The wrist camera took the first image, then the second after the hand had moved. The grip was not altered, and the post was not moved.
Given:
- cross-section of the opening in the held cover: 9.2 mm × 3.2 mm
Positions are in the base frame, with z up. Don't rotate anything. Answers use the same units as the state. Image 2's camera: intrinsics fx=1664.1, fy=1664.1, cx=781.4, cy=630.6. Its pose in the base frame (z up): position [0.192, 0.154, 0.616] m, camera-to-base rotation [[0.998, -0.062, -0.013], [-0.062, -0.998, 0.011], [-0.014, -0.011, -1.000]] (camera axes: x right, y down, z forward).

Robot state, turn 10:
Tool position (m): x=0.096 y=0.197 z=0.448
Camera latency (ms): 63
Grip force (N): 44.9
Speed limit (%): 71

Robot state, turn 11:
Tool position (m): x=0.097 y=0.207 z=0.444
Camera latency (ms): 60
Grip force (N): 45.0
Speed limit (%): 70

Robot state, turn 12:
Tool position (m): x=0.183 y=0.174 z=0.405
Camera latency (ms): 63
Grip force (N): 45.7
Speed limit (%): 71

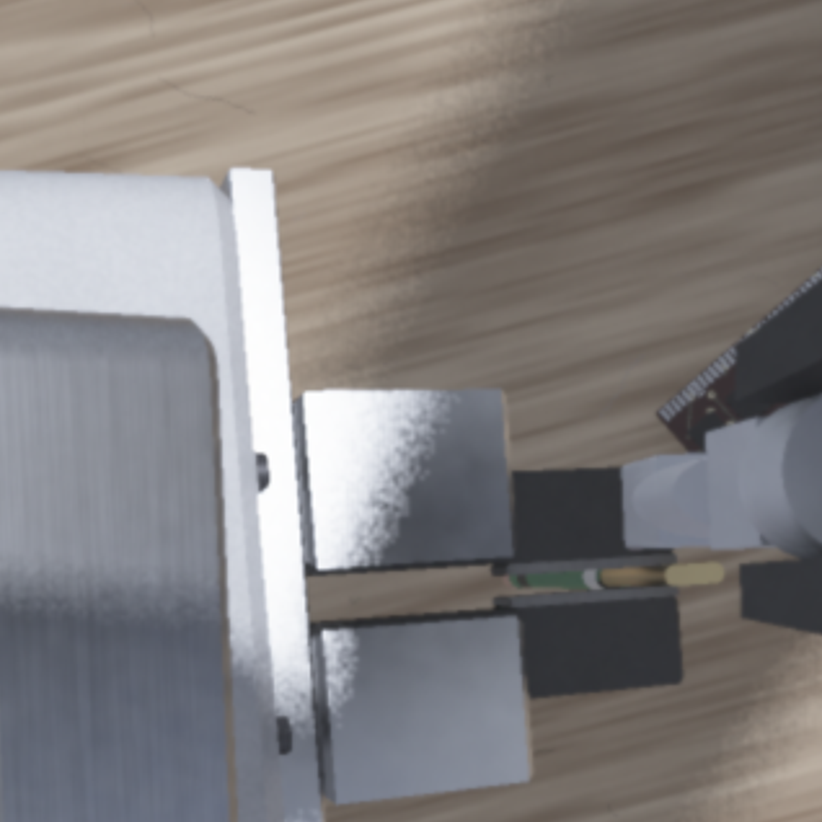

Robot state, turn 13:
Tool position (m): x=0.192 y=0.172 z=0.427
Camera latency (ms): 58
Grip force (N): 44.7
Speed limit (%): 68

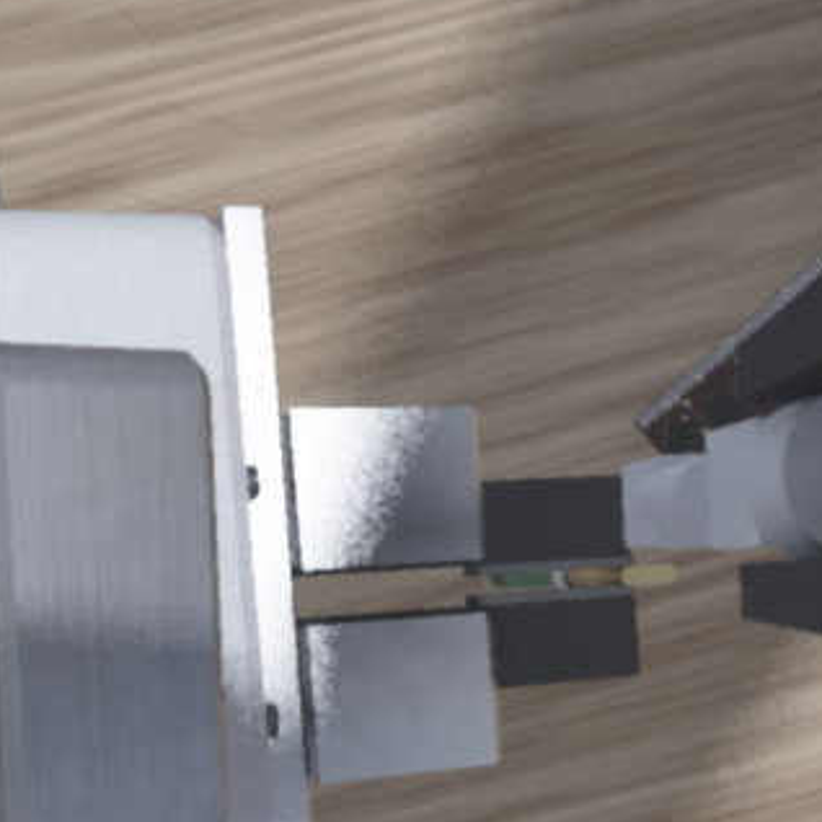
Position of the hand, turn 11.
x=0.097 y=0.207 z=0.444
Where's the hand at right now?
x=0.192 y=0.172 z=0.427
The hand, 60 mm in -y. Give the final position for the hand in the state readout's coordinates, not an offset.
x=0.192 y=0.112 z=0.427
